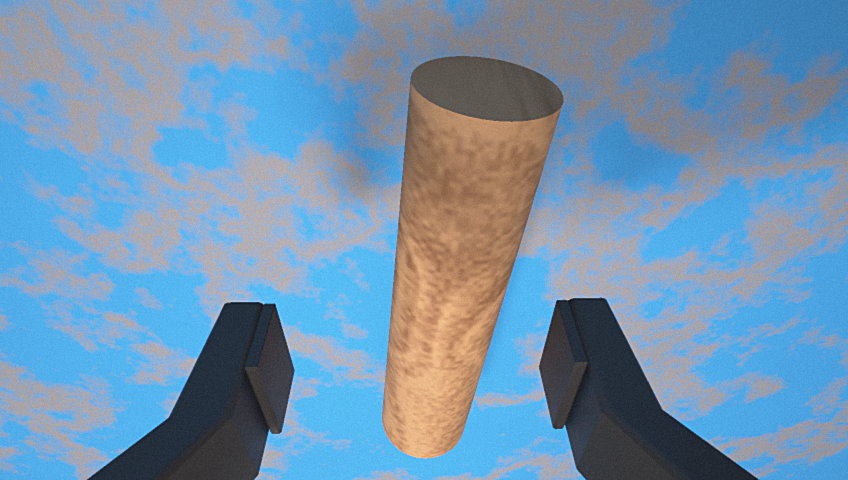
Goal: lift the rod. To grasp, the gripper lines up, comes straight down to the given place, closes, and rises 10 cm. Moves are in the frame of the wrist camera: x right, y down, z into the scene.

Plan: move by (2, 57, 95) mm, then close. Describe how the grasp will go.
The fingers miss it, and close on air.

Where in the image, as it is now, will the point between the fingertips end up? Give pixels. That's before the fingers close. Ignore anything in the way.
(426, 430)
